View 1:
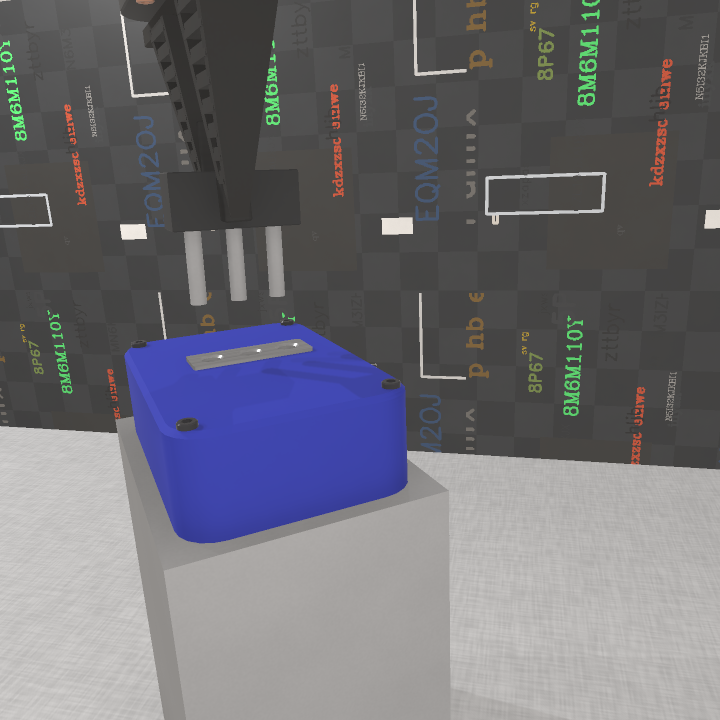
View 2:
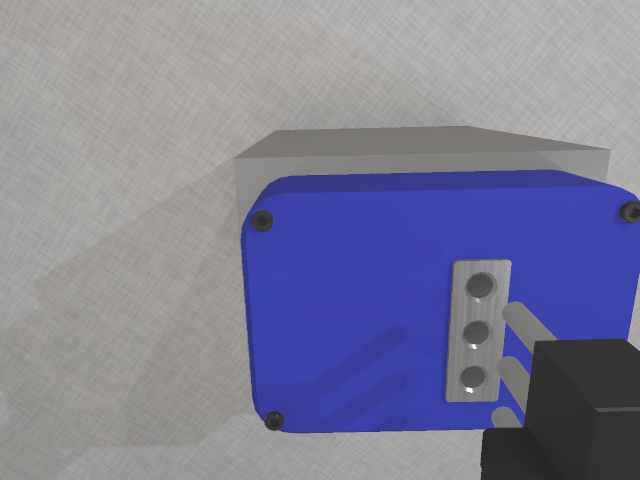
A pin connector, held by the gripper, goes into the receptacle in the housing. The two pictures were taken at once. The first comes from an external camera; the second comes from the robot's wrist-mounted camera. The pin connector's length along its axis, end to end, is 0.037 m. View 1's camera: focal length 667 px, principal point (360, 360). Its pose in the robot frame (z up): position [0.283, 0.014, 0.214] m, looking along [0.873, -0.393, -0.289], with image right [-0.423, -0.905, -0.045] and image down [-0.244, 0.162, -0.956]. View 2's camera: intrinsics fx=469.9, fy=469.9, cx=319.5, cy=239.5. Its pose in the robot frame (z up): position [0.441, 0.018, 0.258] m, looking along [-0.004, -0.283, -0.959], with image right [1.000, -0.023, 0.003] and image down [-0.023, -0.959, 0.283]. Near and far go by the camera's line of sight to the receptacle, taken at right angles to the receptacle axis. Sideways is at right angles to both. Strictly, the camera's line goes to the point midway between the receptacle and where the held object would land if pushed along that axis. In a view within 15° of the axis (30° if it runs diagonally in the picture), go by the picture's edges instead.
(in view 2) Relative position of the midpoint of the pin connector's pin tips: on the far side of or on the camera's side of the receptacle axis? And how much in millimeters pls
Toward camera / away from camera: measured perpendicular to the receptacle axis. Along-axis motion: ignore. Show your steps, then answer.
View 2: leading end at (507, 366), receptacle at (477, 334)
View 1: leading end at (239, 299), receptacle at (249, 351)
Let g be the gap along the axis, d the offset away from view 2's camera, and s the offset to the right in view 2
s ≈ 1.5 mm
In view 2 it looks 8.2 mm out along the axis: 0.54 g + 0.84 d - 0.01 s = 8.2
In view 1 it looks 15.9 mm out along the axis: 0.96 g + 0.2 d + 0.17 s = 15.9
Solving: g = 16.5 mm, d = -0.8 mm
Final answer: Camera's side, 0.8 mm

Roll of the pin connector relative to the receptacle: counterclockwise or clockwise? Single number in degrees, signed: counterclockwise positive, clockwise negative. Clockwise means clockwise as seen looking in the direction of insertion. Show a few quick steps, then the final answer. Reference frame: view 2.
Across its leading end, its midline runs from (497, 366) to (518, 365)
Matched to the receptacle, that would run from (497, 366) to (518, 365)
So it's rolled about 0°
Final answer: 0
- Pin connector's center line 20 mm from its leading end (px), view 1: (233, 232)
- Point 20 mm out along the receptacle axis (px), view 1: (243, 287)
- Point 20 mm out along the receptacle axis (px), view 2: (510, 383)
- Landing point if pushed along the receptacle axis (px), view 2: (481, 328)
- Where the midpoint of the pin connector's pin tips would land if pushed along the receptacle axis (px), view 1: (244, 352)

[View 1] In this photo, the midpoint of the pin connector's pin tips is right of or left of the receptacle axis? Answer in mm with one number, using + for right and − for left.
-1.7

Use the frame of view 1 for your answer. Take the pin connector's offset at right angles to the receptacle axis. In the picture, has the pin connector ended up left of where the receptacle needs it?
Yes
